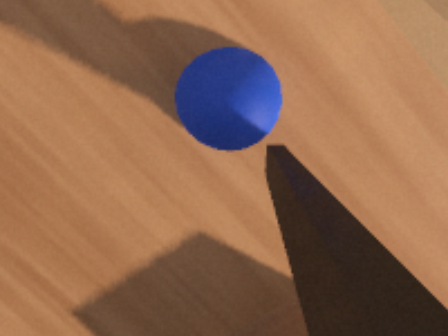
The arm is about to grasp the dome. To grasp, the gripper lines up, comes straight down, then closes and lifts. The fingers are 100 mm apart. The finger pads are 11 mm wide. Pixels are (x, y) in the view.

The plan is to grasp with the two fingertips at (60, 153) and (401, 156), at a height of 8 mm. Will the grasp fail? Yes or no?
Yes
